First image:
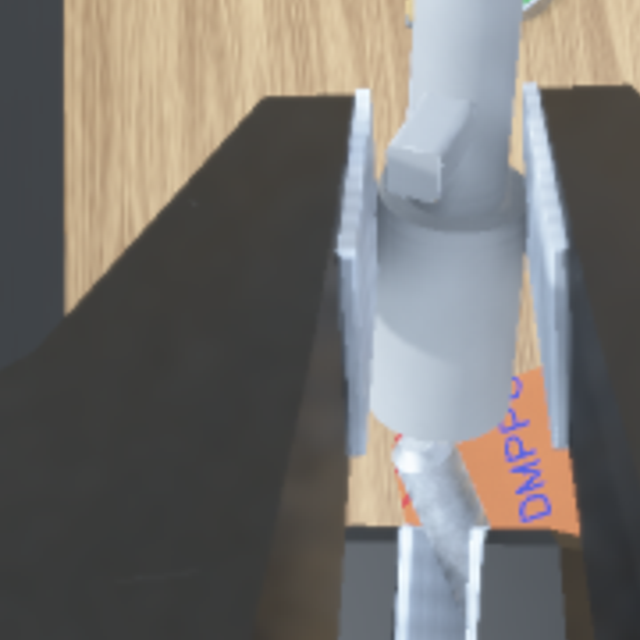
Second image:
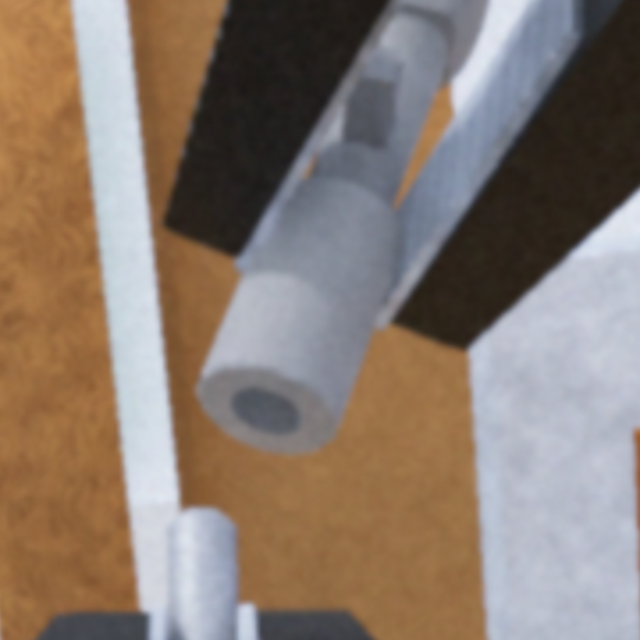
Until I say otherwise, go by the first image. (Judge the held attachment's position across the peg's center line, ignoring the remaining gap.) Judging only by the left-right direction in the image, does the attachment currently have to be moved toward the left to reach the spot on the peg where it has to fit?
Yes
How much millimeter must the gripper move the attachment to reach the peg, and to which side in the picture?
3 mm to the left
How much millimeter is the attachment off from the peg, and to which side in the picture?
3 mm to the right
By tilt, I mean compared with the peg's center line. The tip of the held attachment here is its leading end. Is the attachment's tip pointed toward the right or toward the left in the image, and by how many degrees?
Toward the left, 21°
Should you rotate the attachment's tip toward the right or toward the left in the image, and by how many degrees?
Toward the right, 21°
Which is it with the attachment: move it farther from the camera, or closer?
Move it farther from the camera, 5 mm.
